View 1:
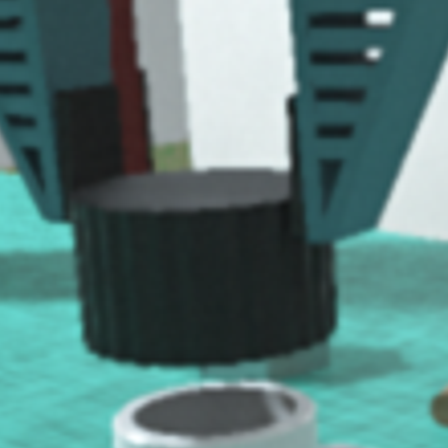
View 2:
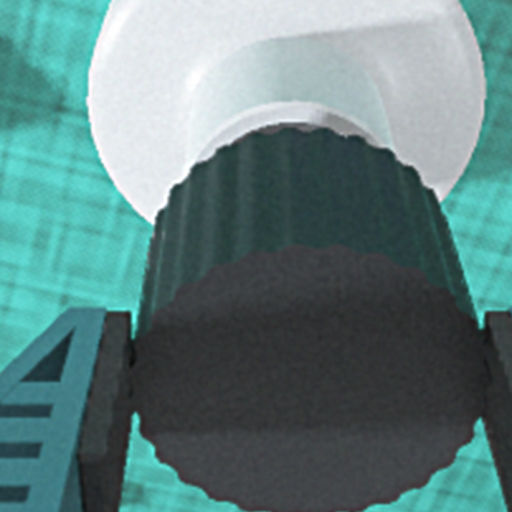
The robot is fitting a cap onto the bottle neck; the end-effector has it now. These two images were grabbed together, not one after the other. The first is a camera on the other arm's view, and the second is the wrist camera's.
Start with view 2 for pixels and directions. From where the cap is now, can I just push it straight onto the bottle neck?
Yes. It's lined up and straight, so guide it straight on.
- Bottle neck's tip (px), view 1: (215,410)
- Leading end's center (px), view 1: (212,333)
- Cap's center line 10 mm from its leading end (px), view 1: (206,257)
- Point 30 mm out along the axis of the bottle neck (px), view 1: (198,184)
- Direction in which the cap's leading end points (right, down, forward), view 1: [0.04, 0.97, 0.25]
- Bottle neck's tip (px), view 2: (292,201)
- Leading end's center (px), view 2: (299,257)
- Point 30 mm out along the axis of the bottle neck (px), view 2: (304,394)
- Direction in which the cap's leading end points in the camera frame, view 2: [0.00, -0.41, 0.91]
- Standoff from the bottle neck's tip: 11 mm
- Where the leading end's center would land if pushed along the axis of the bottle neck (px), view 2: (296,201)
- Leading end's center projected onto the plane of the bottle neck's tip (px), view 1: (217,410)
